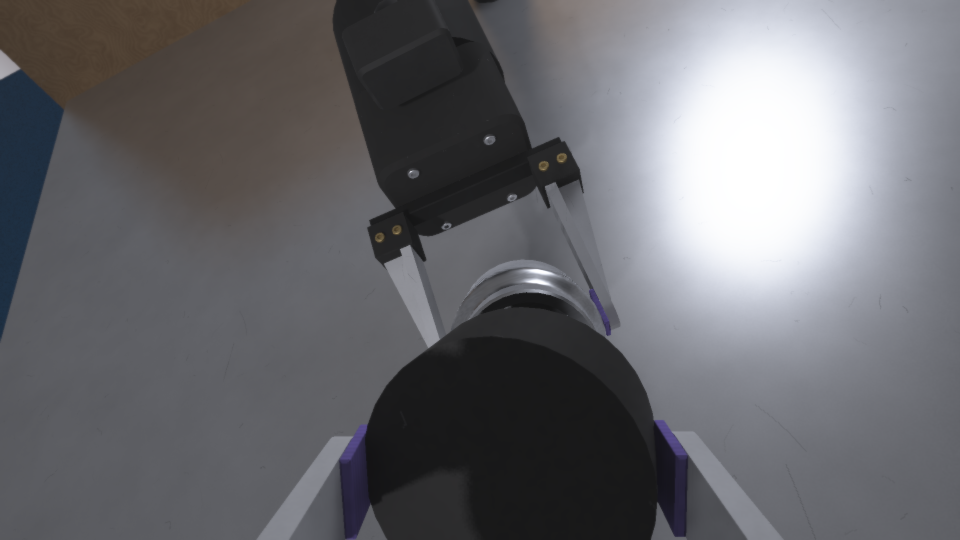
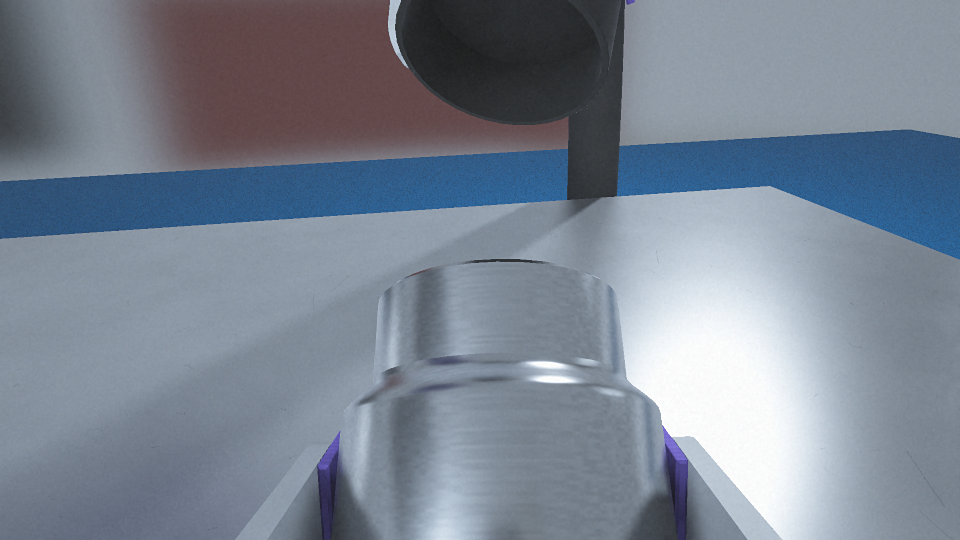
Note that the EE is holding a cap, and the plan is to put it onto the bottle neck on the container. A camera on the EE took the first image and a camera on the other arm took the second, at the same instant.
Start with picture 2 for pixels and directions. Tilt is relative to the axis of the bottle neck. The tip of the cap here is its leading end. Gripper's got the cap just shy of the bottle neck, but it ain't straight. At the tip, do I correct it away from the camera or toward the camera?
Toward
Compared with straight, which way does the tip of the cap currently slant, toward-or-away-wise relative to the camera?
Away from the camera
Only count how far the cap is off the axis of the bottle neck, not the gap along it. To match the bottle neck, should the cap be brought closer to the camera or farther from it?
Farther
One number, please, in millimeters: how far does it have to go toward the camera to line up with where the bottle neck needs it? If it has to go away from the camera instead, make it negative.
-2.3 mm
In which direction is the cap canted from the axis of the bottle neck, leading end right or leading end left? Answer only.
Left
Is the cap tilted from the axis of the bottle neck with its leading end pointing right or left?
Left
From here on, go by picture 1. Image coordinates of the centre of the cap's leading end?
(527,427)
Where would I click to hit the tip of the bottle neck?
(529,361)
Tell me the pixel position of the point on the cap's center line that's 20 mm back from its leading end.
(504,472)
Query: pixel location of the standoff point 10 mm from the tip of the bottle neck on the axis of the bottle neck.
(531,369)
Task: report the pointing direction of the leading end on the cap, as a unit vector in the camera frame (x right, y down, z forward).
[0.27, -0.14, 0.95]
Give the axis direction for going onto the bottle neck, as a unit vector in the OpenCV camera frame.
[0.05, -0.08, 1.00]
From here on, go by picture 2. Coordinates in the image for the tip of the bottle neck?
(497,306)
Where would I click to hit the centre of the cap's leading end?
(499,58)
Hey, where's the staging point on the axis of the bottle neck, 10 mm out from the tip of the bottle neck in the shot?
(496,260)
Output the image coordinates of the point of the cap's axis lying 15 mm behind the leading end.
(512,11)
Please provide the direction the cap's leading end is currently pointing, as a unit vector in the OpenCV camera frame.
[-0.22, 0.91, -0.36]
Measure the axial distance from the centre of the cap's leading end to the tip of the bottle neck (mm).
61.9 mm
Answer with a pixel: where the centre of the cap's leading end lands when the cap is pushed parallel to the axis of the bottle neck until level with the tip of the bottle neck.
(507,301)
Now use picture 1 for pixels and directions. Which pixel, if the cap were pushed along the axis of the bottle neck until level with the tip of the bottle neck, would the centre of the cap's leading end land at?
(521,357)
